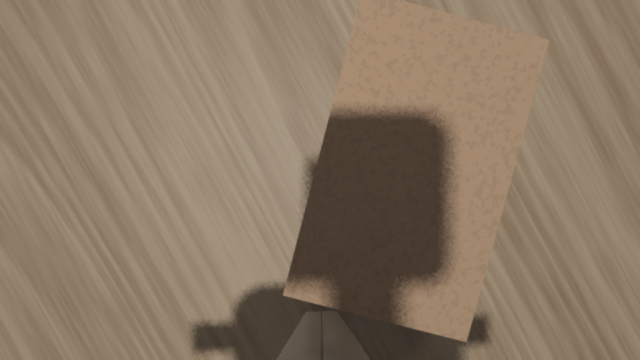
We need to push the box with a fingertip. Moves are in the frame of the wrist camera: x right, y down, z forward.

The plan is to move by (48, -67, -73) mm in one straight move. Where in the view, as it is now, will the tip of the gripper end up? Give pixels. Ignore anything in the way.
(526, 150)

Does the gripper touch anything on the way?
Yes.
